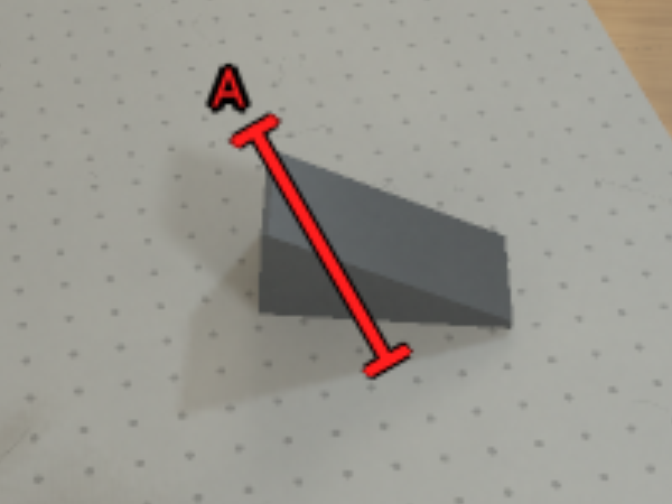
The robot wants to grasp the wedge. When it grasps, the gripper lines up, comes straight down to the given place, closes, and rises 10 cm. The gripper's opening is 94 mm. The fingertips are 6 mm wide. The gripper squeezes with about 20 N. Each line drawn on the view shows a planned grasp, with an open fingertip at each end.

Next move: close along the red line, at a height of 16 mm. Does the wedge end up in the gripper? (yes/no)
yes
